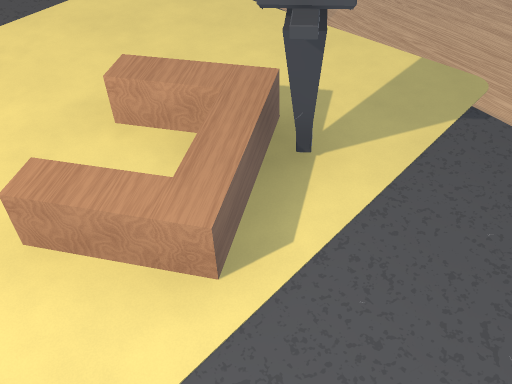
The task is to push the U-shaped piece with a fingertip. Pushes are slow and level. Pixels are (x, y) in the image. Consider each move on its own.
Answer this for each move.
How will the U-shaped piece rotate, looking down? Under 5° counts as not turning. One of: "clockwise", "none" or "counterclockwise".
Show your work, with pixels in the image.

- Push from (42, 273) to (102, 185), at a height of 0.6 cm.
Center of mass: (180, 151)
Looking along the push, its line passes 3.7 cm left of the center of mass.
Pushing on the left turns it clockwise.
Answer: clockwise

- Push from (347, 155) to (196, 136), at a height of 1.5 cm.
Center of mass: (180, 151)
Looking along the push, its line passes 1.7 cm right of the center of mass.
Pushing on the right turns it counterclockwise.
Answer: counterclockwise

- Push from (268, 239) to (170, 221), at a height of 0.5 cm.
Center of mass: (180, 151)
Looking along the push, its line passes 4.0 cm left of the center of mass.
Pushing on the left turns it clockwise.
Answer: clockwise

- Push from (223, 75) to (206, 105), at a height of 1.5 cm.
Center of mass: (180, 151)
Looking along the push, its line passes 0.1 cm right of the center of mass.
That leaves almost no lever to turn it.
Answer: none

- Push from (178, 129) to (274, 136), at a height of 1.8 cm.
Center of mass: (180, 151)
Looking along the push, its line passes 1.8 cm left of the center of mass.
Pushing on the left turns it clockwise.
Answer: clockwise
